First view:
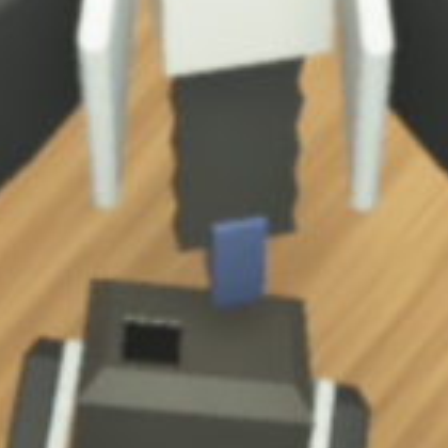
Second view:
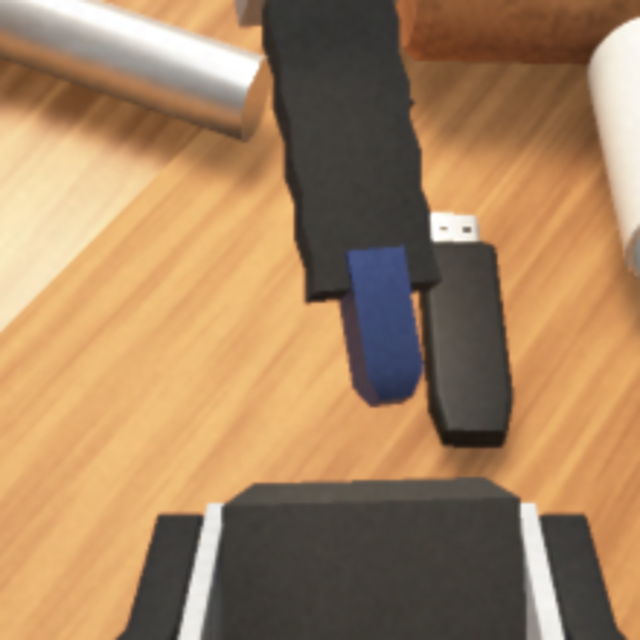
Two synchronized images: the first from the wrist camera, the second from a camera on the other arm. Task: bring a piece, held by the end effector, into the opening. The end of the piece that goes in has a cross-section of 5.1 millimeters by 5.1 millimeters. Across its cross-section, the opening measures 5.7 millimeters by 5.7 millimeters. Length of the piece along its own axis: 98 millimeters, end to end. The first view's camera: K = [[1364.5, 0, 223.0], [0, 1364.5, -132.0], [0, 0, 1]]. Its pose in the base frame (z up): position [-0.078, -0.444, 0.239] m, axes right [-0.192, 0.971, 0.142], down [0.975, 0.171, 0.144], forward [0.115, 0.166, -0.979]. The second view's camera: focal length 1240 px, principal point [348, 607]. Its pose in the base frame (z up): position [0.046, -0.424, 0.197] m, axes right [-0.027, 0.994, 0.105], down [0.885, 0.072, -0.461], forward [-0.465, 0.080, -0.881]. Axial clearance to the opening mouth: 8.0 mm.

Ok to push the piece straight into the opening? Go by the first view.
Not yet. Tilt the piece's back end 7° right and 10° farther from the camera, pivoting on its tip. Turn it 13° clockwise, as seen from its back end. Shift the piece 7 mm left. Then push it straight in.
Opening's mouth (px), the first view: [152, 341]
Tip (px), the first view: [233, 292]
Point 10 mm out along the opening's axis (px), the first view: [163, 266]
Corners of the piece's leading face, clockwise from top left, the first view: [215, 283], [244, 278], [251, 302], [222, 308]
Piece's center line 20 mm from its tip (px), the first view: [235, 154]
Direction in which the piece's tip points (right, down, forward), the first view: [0.00, 0.82, 0.57]
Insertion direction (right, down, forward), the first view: [-0.13, 0.90, 0.42]
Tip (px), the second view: [391, 402]
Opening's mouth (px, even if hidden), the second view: [309, 494]
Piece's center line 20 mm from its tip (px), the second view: [354, 175]
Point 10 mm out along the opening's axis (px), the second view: [305, 384]
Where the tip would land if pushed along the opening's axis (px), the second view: [395, 490]
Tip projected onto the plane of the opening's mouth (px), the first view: [223, 351]

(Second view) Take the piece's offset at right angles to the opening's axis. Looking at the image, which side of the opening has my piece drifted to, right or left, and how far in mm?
Right, 7 mm

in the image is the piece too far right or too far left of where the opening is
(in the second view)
too far right
